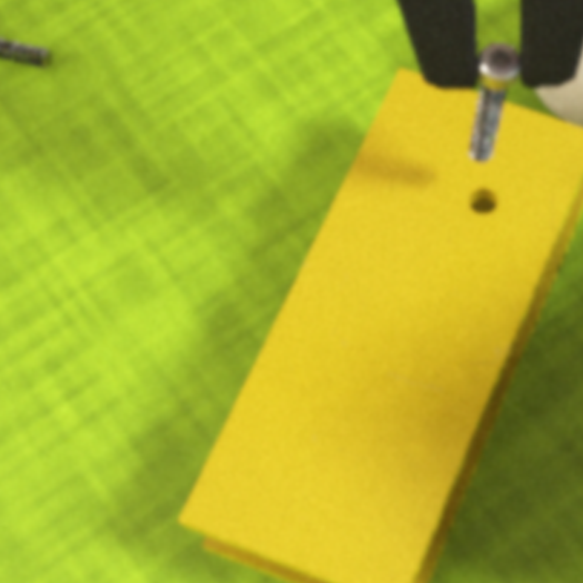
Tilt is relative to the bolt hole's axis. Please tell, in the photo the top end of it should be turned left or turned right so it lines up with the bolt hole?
left

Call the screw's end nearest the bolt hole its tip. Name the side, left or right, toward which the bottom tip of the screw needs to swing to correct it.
right

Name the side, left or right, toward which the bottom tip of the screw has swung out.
left

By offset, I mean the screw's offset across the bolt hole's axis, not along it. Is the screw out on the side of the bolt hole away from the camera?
Yes

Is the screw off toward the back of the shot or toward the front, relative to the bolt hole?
Toward the back
